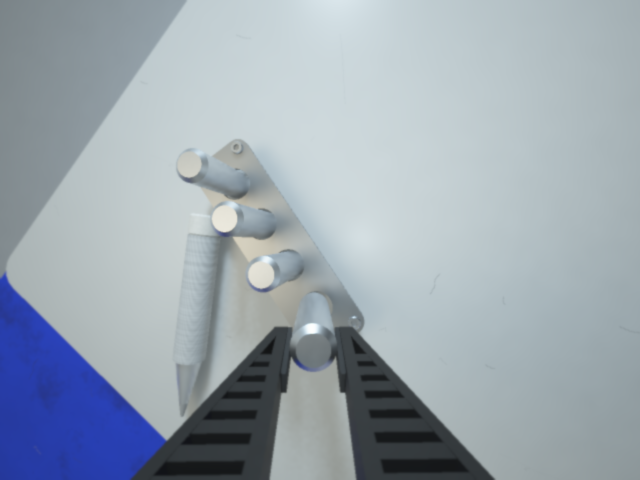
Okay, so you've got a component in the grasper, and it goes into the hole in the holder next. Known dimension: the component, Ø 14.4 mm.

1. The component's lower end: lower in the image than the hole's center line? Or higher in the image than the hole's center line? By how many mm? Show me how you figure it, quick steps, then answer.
Leading end at [313, 306], hole at [316, 307]
Gap along the axis ≈ 8.7 mm
Pushed straight in, it lands at [316, 302]
Its miss has a component of 4.6 px toward the top of the picture
Scale that way ≈ 1.92 px/mm
Offset = 4.6 / 1.92 = 2.4 mm
So: Higher, 2.4 mm

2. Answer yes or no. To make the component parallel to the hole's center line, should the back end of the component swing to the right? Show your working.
Leading end at [313, 306]
50 mm back along its center line: [313, 340]
If it were straight, that would be at [288, 340]
The difference has a component of 24.2 px to the right
At about 3.03 px/mm, that's 24.2 / 3.03 = 8.0 mm
Its back end leans asin(8.0 / 50) = 9° that way, so its leading end points to the left
So: No
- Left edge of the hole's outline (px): [300, 306]
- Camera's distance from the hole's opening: 15.9 cm
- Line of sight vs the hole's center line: 16°
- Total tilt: 9°
